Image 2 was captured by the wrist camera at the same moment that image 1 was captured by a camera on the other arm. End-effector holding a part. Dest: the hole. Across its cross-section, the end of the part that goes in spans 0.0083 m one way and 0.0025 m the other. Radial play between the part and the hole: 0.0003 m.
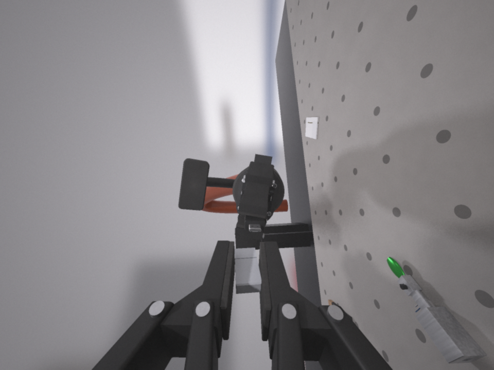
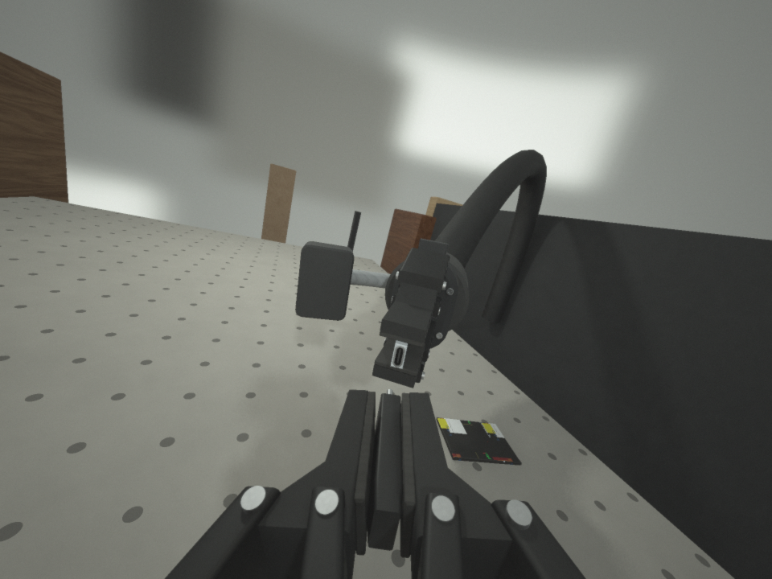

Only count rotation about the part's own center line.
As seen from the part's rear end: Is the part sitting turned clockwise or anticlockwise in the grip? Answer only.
Clockwise
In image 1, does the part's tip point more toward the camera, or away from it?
Toward
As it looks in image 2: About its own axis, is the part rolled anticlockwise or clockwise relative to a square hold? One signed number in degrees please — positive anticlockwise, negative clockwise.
-7
